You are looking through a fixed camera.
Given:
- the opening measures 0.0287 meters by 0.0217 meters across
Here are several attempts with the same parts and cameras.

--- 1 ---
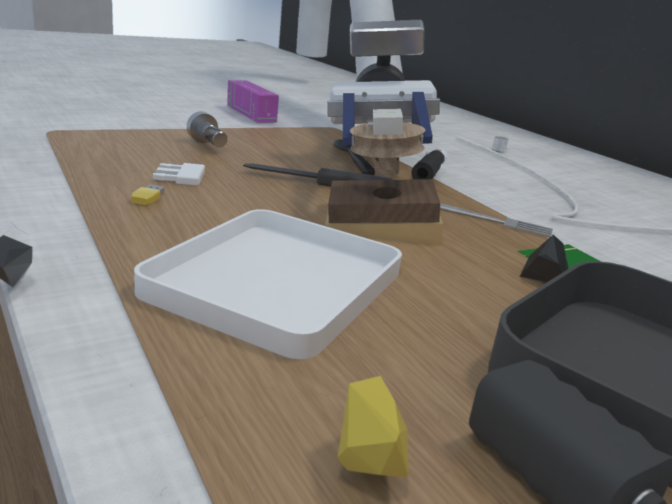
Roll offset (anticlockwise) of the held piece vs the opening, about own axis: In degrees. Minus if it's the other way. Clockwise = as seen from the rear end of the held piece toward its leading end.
0.0
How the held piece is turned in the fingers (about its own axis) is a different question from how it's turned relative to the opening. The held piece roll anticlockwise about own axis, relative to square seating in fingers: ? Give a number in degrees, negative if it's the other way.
0.0
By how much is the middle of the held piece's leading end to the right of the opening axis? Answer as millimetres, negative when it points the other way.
0.0

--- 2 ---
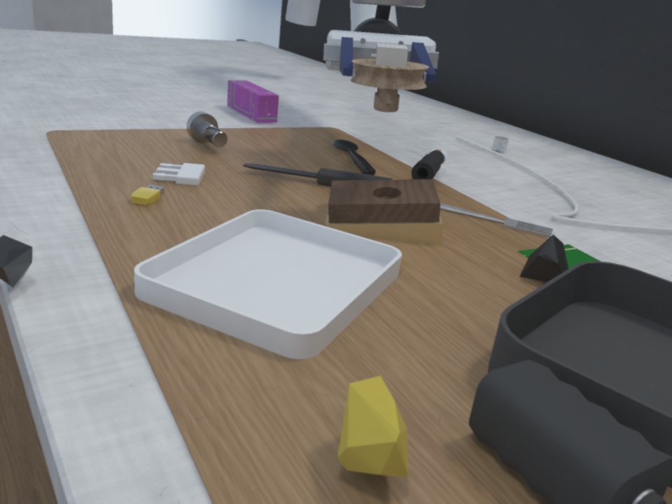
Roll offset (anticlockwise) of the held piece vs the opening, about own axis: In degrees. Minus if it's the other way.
0.0
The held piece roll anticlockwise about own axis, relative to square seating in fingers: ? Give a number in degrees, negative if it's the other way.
-1.5
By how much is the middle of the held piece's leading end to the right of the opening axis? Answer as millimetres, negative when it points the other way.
-1.2

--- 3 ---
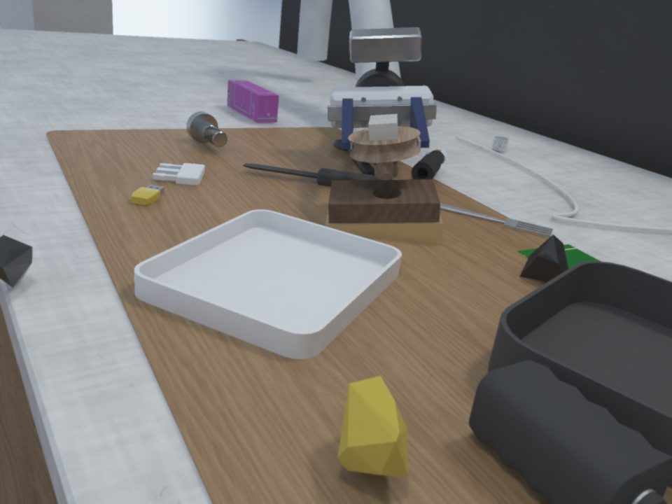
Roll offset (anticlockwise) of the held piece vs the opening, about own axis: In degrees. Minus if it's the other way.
-3.3
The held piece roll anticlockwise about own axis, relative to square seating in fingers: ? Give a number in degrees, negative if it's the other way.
-3.3
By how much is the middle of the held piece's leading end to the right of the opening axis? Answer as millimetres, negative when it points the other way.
-0.5

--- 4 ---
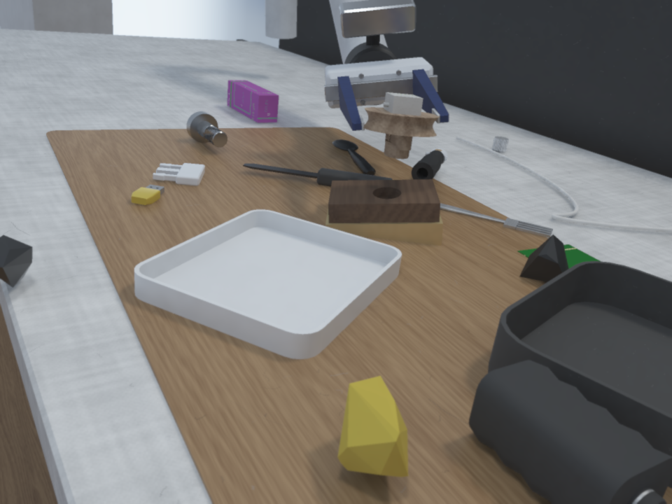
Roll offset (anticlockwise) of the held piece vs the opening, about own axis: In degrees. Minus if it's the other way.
9.2
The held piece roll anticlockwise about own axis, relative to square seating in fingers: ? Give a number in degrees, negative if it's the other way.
4.7
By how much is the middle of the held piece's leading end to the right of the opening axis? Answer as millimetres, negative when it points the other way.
6.6

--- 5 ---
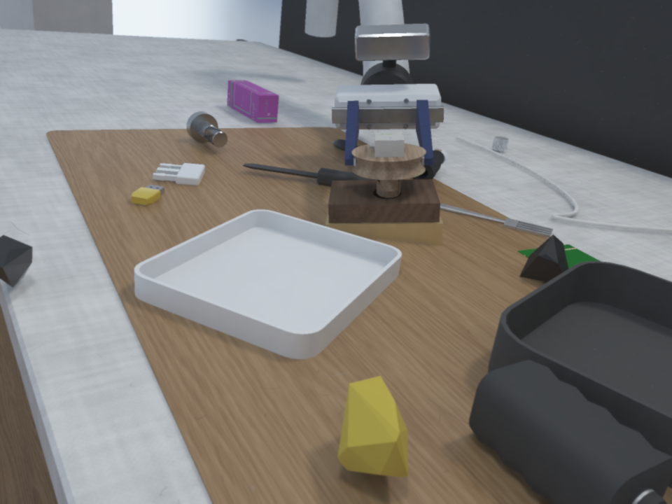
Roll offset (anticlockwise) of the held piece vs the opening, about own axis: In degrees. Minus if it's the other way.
0.0
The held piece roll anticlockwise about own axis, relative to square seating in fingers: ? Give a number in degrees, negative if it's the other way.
1.3
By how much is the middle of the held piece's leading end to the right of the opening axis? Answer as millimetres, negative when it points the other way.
1.1

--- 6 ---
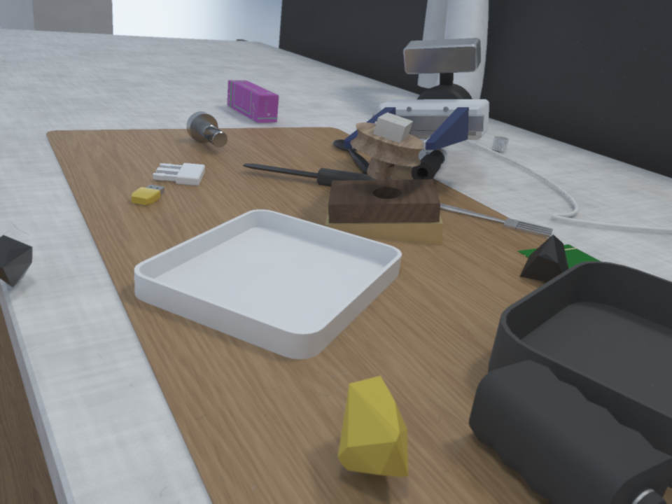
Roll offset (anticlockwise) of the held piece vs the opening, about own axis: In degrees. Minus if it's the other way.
-14.9
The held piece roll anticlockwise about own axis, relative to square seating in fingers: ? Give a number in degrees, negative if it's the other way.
4.0
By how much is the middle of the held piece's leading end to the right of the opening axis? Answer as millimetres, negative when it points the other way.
-6.5

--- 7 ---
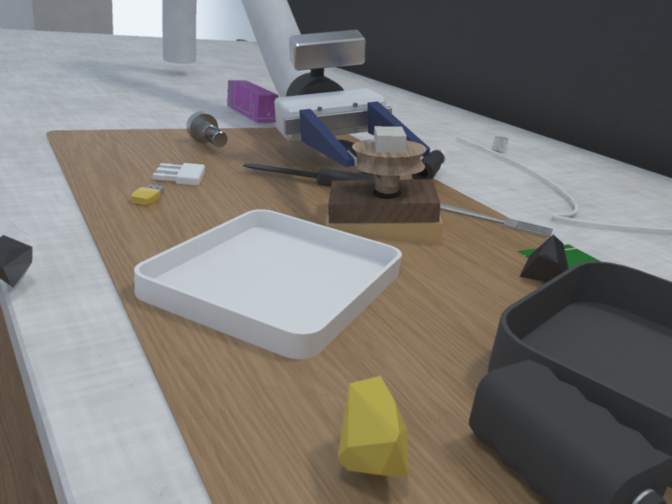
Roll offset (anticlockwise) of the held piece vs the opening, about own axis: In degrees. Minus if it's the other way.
3.3
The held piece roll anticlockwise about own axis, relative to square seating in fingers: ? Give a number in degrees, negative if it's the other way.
-16.1
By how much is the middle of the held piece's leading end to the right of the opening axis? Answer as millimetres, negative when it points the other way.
-0.1

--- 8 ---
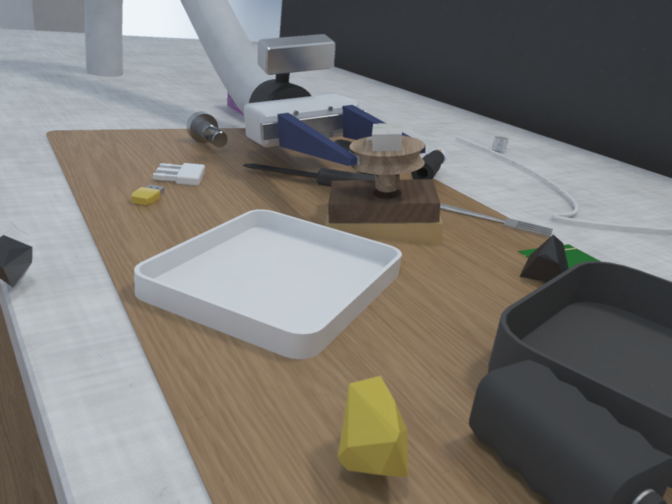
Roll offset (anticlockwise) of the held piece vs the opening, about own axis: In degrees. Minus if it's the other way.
-2.2
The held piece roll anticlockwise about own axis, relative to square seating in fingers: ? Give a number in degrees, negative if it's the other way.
-31.7
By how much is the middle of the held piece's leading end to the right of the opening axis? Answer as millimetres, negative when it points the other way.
0.2
